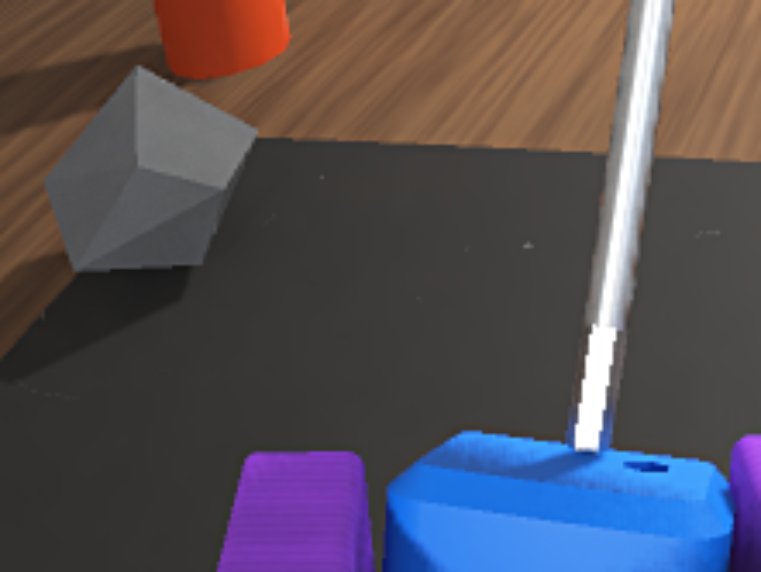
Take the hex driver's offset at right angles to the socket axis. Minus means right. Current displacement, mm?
5 mm
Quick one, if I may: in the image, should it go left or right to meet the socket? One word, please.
right
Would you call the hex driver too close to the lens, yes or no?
No
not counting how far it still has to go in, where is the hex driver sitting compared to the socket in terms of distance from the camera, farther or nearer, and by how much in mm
farther, 2 mm
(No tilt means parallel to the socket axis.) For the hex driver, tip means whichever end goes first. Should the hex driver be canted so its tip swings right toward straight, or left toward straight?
Right
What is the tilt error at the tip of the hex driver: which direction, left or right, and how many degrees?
Left, 3°
